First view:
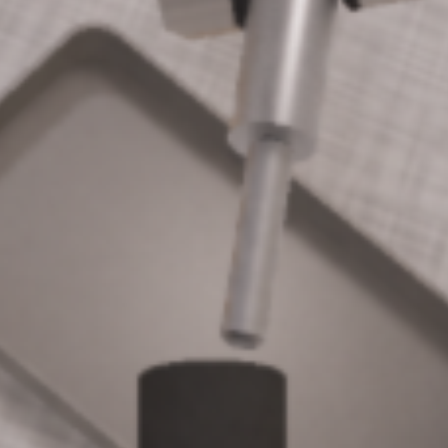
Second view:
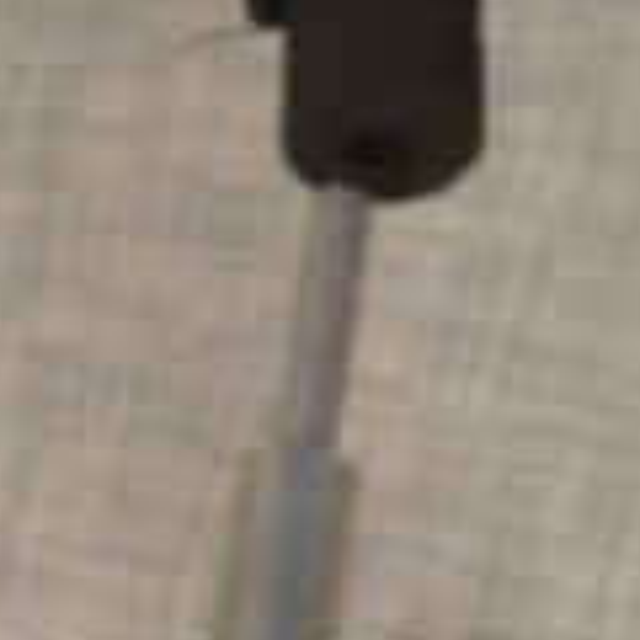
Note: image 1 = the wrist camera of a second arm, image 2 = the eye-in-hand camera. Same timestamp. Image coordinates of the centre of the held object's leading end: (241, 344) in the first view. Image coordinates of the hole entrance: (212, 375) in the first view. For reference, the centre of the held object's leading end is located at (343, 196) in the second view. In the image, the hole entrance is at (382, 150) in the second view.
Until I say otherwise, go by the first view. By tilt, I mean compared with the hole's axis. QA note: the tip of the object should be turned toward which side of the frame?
Right
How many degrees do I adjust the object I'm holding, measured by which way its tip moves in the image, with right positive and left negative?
9°
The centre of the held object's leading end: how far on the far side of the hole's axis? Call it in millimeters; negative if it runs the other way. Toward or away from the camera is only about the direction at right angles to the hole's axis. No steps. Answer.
0.1
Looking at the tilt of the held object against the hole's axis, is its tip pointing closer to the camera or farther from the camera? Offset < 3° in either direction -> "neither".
neither
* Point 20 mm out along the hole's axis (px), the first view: (212, 147)
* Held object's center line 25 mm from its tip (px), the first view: (283, 67)
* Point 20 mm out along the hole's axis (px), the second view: (383, 451)
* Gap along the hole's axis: 2.7 mm
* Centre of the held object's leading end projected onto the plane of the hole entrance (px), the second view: (343, 158)
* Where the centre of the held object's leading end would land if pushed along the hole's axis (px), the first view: (241, 375)
